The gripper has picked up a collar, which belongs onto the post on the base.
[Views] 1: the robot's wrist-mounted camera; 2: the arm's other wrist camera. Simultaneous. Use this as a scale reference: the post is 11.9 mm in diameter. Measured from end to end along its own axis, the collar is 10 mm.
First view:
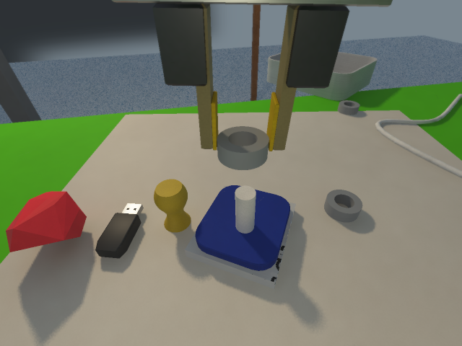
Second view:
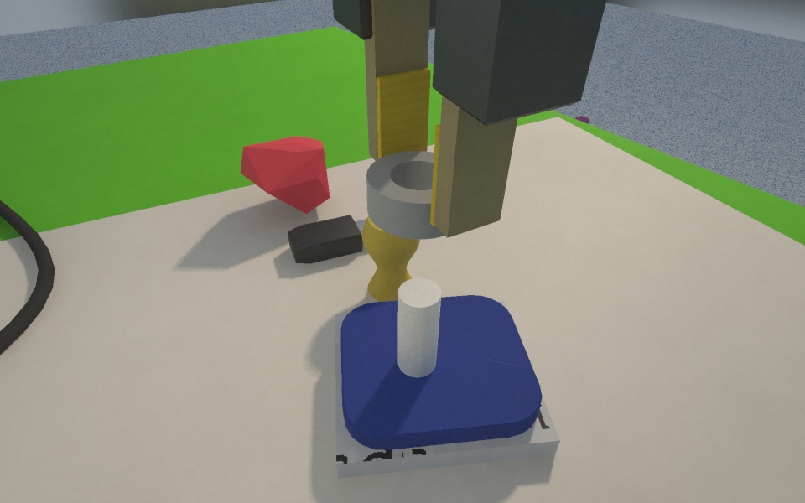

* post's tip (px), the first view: (245, 192)
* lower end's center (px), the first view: (242, 155)
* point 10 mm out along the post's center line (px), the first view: (245, 179)
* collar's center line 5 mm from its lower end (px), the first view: (242, 146)
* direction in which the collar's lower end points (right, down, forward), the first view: [0.01, 0.78, 0.62]
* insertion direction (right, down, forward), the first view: [0.03, 0.78, 0.63]
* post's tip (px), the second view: (419, 292)
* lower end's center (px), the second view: (417, 210)
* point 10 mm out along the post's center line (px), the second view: (420, 264)
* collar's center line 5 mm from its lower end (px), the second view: (418, 192)
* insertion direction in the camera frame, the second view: [-0.01, 0.79, 0.61]
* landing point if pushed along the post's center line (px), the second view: (415, 288)
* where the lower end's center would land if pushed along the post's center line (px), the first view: (242, 193)

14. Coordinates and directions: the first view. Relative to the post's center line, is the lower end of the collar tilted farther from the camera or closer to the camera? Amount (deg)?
1 deg closer

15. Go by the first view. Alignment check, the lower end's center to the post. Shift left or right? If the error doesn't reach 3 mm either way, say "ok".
ok

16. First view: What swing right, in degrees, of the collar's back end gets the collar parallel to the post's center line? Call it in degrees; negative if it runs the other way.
-1

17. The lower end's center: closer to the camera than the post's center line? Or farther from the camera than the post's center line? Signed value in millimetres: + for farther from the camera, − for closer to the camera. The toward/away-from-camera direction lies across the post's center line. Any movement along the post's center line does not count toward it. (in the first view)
-0.6

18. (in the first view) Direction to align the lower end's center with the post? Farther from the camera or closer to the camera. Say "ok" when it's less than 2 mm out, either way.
ok

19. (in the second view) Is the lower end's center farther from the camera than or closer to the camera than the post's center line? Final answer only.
farther

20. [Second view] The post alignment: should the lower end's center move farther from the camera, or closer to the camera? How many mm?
1.3 mm closer
